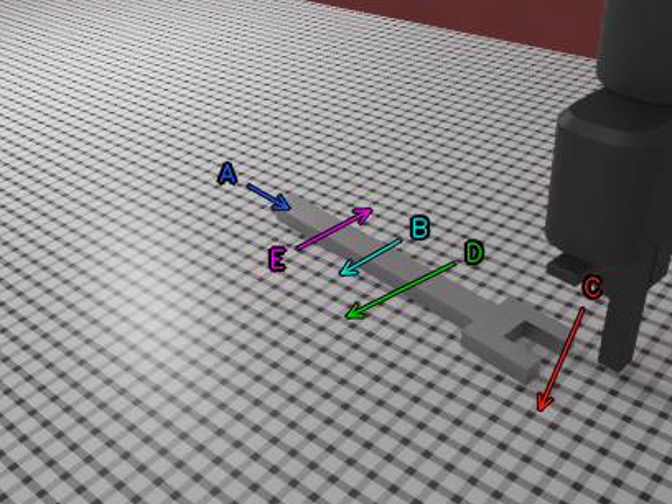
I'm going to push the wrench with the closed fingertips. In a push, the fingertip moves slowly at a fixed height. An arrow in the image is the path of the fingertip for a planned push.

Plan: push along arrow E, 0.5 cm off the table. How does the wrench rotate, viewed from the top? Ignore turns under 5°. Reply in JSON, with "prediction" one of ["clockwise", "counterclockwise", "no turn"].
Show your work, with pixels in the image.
The push goes from (297, 248) to (369, 210).
In the image, it goes mostly right.
The center of mass is at (409, 277).
The push's line passes above the center of mass.
Pushing right, above the center of mass, turns it clockwise.
Answer: {"prediction": "clockwise"}
